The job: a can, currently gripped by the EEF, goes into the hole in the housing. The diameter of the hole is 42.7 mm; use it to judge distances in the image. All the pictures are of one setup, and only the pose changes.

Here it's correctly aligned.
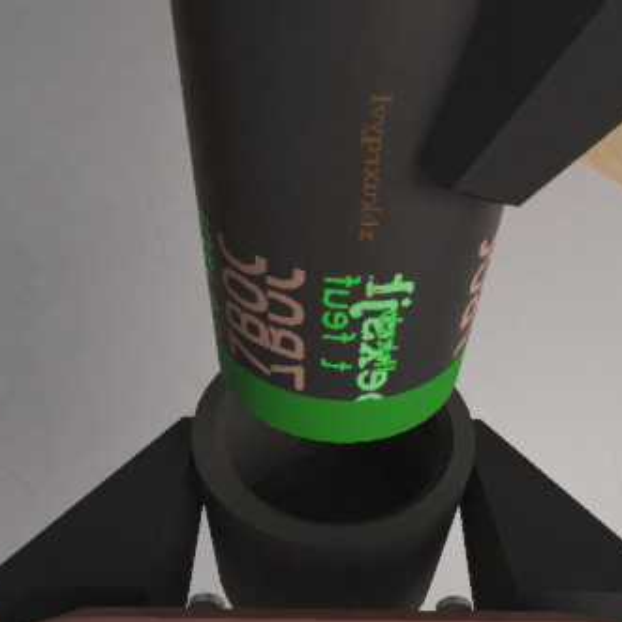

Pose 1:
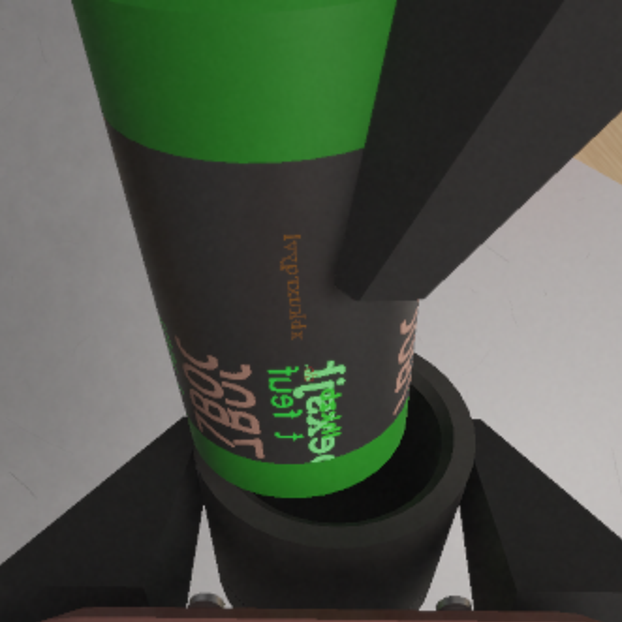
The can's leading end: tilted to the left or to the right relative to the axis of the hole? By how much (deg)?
Right, 3 deg
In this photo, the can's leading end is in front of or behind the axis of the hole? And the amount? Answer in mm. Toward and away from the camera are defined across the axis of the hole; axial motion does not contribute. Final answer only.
Behind, 0.3 mm
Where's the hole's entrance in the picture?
[334, 424]
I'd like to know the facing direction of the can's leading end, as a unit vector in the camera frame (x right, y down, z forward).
[0.02, 0.64, 0.77]

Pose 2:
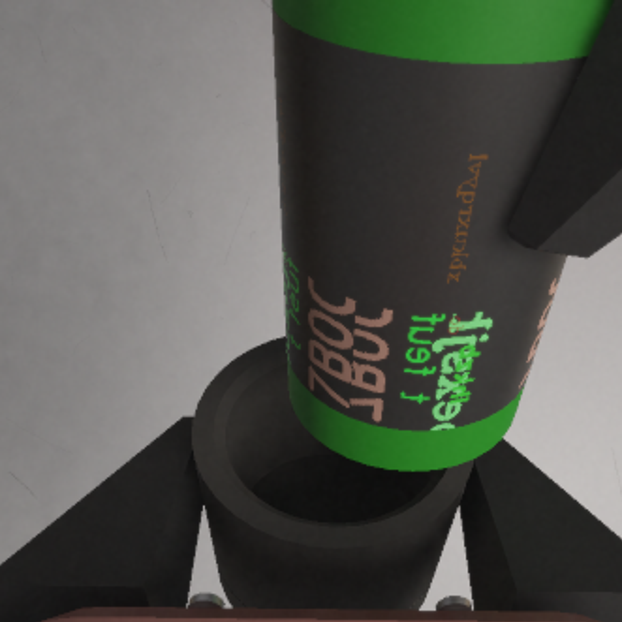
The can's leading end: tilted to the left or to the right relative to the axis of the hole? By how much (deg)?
Right, 2 deg
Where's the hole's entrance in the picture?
[334, 424]
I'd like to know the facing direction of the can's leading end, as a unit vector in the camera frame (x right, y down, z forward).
[-0.02, 0.67, 0.74]

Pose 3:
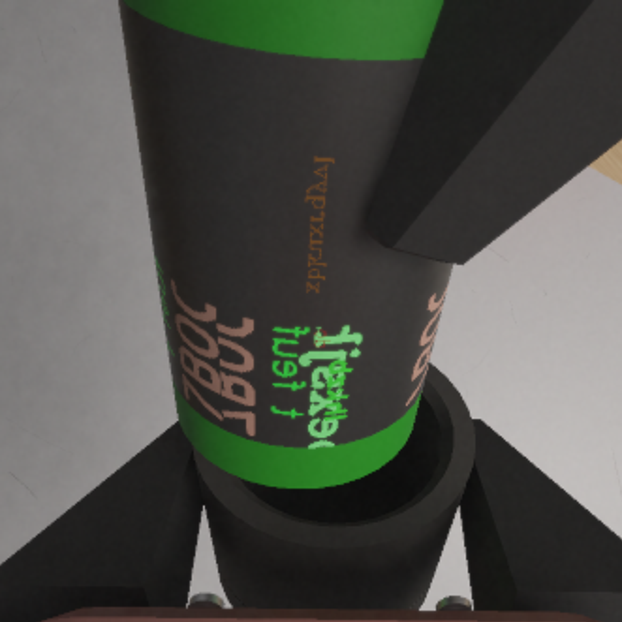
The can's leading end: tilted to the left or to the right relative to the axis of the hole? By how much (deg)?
Left, 2 deg
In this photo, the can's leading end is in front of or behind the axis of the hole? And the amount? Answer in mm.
In front, 5.8 mm
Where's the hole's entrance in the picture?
[334, 424]
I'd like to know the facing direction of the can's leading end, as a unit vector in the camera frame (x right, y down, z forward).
[-0.08, 0.67, 0.74]

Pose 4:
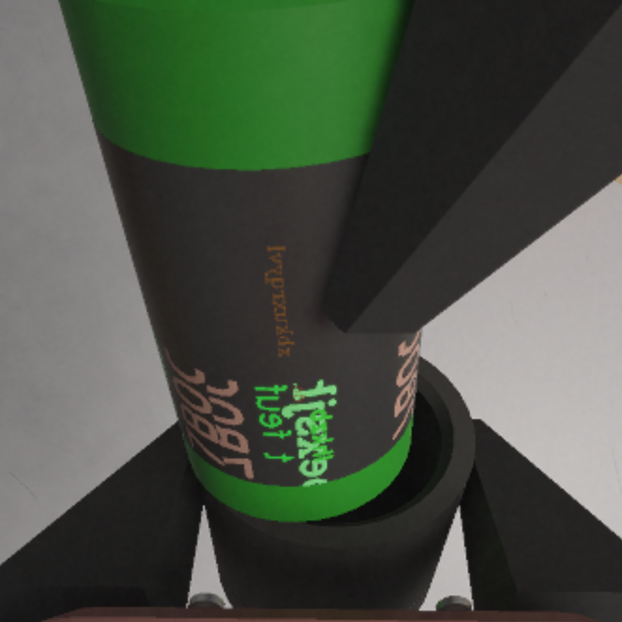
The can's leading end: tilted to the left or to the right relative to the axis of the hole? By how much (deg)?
Right, 4 deg
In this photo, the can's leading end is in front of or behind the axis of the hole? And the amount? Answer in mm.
In front, 5.3 mm
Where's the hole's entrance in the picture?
[334, 424]
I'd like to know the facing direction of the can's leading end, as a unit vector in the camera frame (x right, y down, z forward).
[0.02, 0.67, 0.74]

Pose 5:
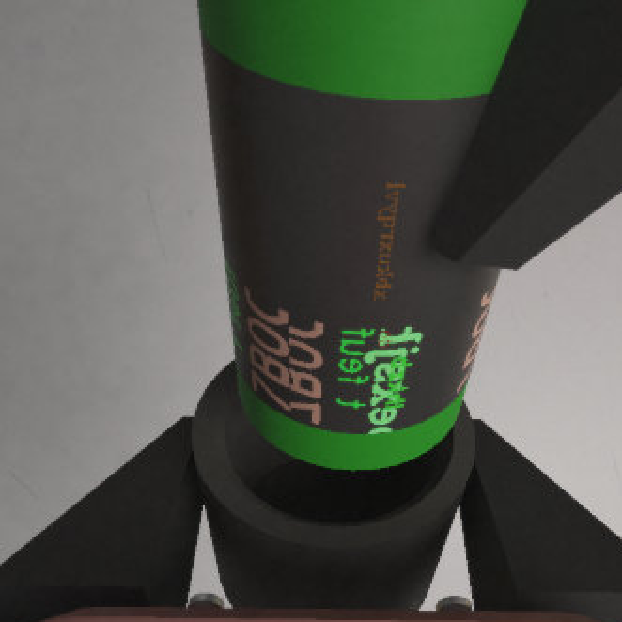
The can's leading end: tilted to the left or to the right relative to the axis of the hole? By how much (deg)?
0 deg
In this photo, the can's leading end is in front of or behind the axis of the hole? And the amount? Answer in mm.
Behind, 1.9 mm
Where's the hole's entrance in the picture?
[334, 424]
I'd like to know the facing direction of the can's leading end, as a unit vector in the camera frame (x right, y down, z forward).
[-0.04, 0.62, 0.78]

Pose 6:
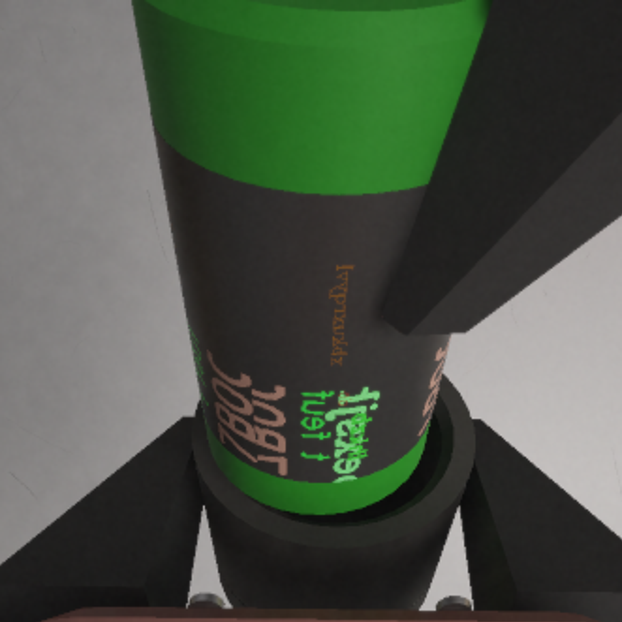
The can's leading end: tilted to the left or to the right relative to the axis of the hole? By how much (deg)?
0 deg
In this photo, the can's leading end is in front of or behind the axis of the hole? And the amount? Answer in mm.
In front, 2.3 mm
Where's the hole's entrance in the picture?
[334, 424]
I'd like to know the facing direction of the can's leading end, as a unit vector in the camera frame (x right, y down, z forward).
[-0.04, 0.62, 0.78]

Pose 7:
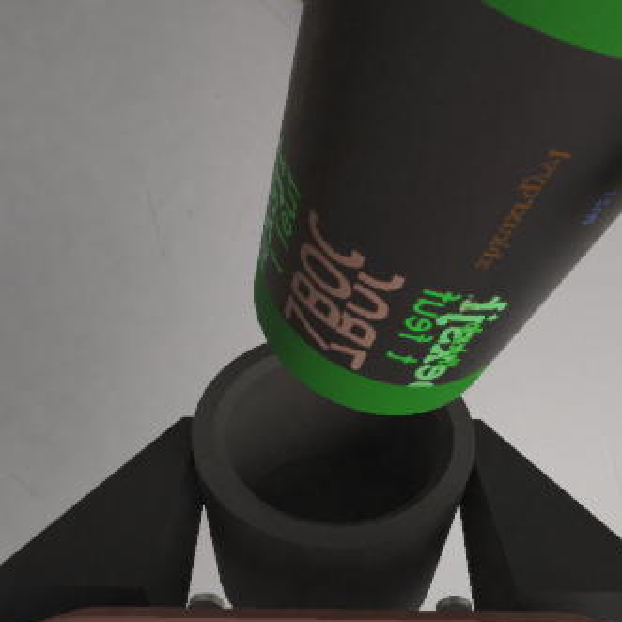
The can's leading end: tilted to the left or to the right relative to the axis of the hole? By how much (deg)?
Left, 12 deg
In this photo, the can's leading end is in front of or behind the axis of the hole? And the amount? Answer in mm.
Behind, 4.1 mm
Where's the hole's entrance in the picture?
[334, 424]
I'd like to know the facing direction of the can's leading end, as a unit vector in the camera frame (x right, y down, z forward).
[-0.22, 0.39, 0.89]
